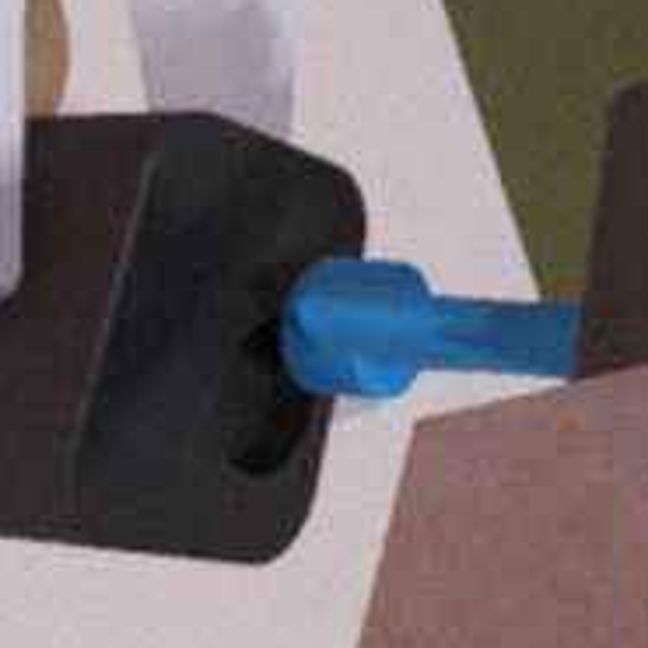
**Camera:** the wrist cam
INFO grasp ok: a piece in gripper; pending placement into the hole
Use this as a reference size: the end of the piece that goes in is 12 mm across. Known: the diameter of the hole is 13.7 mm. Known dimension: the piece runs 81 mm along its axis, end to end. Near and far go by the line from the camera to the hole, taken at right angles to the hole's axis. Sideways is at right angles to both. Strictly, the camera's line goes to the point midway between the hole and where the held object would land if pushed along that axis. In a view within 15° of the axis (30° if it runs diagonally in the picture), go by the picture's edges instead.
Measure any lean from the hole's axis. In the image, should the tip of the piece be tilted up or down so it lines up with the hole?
down

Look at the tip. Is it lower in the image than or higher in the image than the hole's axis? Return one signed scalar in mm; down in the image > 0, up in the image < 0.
-6.4

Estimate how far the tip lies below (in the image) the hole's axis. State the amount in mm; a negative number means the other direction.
-6.4

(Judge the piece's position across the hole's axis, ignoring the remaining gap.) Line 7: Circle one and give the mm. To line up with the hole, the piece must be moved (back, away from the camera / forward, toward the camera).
Forward, toward the camera, 1.4 mm

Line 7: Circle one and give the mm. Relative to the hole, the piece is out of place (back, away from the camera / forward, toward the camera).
Back, away from the camera, 1.4 mm

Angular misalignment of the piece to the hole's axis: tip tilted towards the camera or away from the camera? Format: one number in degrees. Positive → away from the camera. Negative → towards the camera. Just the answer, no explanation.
+2
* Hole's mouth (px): (268, 396)
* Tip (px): (322, 324)
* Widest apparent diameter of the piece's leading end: 130 px
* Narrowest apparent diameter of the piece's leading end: 77 px
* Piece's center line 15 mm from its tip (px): (449, 333)
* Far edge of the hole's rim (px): (314, 397)
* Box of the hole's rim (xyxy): [217, 317, 316, 477]
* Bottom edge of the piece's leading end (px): (312, 389)
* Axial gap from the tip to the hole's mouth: 4.0 mm
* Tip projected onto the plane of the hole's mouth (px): (289, 323)
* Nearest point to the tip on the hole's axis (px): (302, 398)
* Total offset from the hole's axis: 6.6 mm
